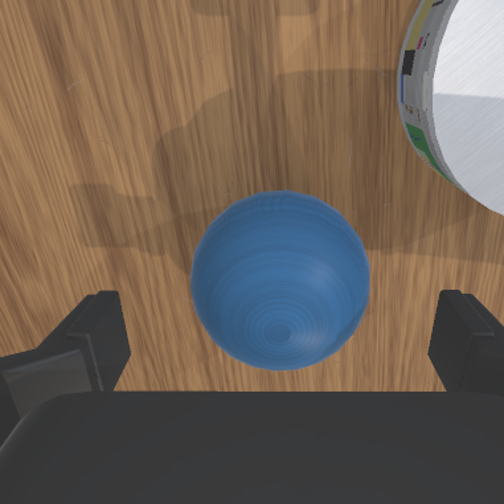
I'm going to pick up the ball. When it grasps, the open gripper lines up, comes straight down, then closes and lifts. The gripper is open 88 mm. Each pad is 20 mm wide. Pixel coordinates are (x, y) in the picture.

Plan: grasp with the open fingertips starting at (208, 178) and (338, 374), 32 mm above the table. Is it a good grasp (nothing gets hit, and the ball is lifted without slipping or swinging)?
Yes
